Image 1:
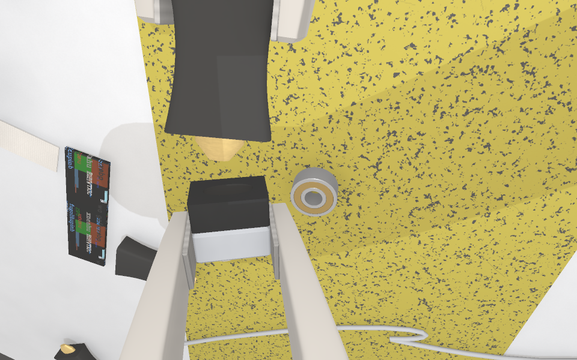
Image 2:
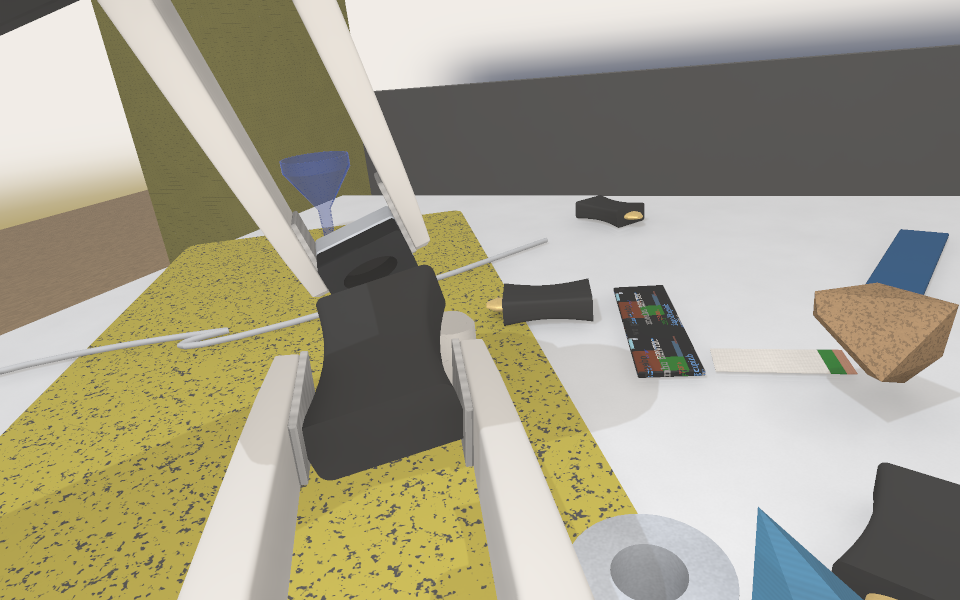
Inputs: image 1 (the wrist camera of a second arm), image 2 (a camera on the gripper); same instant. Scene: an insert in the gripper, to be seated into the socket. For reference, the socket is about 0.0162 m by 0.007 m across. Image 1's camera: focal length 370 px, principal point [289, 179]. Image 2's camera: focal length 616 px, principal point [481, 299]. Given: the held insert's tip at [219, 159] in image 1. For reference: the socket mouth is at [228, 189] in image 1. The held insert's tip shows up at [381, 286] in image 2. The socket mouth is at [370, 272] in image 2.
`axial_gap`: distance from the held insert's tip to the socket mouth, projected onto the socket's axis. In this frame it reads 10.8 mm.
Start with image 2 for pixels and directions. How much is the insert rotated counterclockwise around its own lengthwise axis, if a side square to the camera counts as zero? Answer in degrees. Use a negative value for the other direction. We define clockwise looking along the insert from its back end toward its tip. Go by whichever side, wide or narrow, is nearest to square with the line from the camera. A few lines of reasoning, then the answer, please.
Across its tip, its midline runs from [370, 289] to [392, 282]
Square to the camera, that would run from [369, 286] to [393, 285]
So it's rolled about 20° counterclockwise
Answer: +20
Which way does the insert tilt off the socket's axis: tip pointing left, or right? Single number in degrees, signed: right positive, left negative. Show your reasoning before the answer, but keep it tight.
Tip at [381, 286]
50 mm back along its center line: [384, 410]
If it were straight, that would be at [412, 392]
The difference has a component of 32.3 px left
At about 5.19 px/mm, that's 32.3 / 5.19 = 6.2 mm
Its back end leans asin(6.2 / 50) = 7° that way, so its tip points right
Answer: +7
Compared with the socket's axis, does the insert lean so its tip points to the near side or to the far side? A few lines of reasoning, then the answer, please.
If it were straight, the insert would be seen about 25° from end-on
It's seen about 29° from end-on
Its back end leans 29 - 25 = 4° to the far side, so its tip points to the near side
Answer: Near side
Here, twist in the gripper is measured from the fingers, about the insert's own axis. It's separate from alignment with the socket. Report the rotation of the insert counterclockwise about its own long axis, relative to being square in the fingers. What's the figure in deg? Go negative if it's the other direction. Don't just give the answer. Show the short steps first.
Across its tip, its midline runs from [370, 289] to [392, 282]
Square in the fingers, that would run from [369, 287] to [393, 285]
So it's rolled about 16° counterclockwise
Answer: +16
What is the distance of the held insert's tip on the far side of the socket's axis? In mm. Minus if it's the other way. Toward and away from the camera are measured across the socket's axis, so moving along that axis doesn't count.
-0.2
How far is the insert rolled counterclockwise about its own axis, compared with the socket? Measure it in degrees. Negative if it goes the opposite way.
-5
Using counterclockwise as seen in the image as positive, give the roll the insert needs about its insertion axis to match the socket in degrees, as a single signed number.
5
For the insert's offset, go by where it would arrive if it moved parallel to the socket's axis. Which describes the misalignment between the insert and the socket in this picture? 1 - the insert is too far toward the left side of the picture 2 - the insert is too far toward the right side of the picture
2
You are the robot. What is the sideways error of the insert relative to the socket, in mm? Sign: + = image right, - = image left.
+1.8 mm
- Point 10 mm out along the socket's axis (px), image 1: [225, 161]
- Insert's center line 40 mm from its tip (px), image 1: [224, 20]
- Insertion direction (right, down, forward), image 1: [0.01, 0.89, 0.47]
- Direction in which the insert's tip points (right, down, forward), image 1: [-0.12, 0.90, 0.42]
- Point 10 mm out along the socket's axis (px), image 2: [374, 287]
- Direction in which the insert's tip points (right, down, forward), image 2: [-0.15, -0.51, 0.85]
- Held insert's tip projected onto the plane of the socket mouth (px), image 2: [376, 270]
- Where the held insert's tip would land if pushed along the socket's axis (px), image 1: [222, 189]
